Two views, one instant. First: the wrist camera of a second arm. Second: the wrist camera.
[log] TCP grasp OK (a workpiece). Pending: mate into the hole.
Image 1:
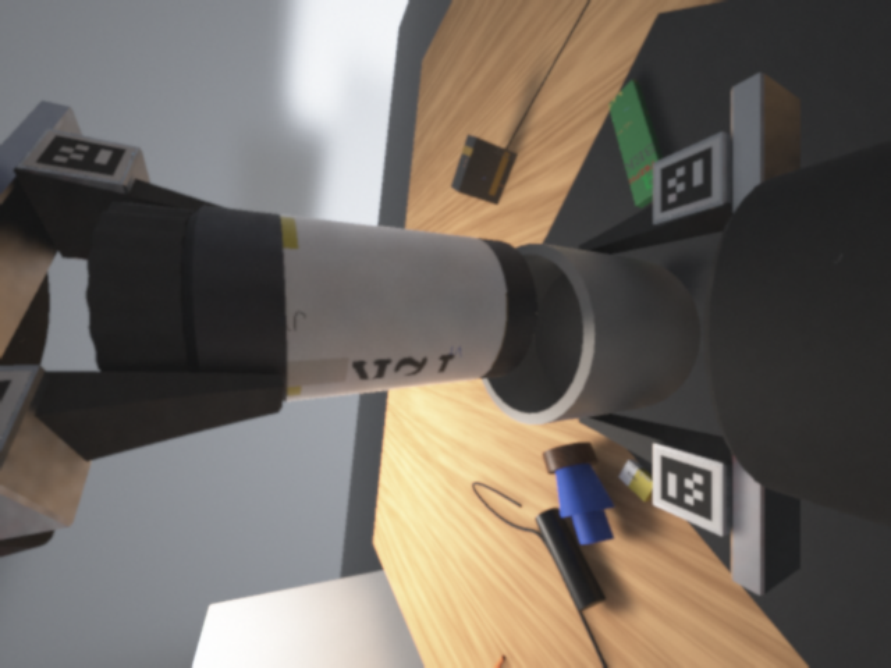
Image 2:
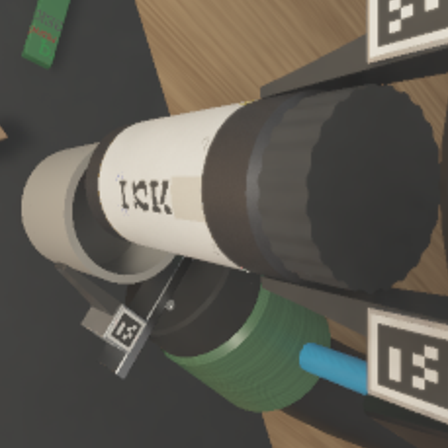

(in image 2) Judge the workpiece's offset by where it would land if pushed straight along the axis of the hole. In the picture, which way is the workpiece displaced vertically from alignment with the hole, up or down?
Up
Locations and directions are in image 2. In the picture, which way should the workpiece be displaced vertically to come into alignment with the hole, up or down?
Down
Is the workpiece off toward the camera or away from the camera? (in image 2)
toward the camera
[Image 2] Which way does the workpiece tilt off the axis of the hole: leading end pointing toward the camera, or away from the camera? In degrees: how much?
0 degrees
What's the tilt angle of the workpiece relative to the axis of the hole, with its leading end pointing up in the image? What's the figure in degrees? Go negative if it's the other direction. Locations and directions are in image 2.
+2
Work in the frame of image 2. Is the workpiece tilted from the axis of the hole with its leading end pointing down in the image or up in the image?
up
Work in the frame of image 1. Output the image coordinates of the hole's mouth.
[519, 334]
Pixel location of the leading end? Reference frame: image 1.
[494, 309]
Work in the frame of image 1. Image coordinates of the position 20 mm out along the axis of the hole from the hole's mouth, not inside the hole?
[468, 334]
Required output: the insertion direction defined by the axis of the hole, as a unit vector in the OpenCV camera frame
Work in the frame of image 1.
[0.89, 0.00, 0.45]
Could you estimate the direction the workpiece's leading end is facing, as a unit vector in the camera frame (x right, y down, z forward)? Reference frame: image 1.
[0.89, -0.03, 0.46]
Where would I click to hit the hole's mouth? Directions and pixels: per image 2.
[130, 210]
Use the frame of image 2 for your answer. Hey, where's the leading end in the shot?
[135, 183]
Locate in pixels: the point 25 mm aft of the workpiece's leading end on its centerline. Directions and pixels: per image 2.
[174, 184]
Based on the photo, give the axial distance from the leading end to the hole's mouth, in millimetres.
5
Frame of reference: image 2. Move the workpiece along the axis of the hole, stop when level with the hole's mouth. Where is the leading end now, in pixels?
[128, 183]
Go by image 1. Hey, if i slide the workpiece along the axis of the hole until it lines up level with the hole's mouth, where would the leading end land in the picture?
[506, 310]
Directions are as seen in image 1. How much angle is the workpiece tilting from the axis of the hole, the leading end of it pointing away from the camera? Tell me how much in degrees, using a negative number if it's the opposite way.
+1
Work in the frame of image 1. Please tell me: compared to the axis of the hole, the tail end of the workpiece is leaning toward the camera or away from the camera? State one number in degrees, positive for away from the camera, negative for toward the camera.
-1
